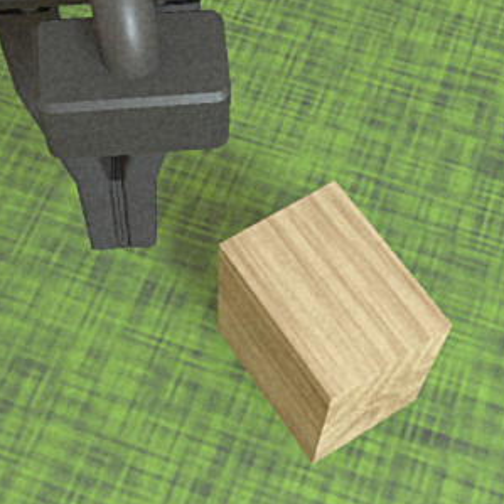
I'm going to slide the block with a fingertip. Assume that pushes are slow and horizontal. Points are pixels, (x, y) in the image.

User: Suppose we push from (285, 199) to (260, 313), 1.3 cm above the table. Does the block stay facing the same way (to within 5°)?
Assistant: No.
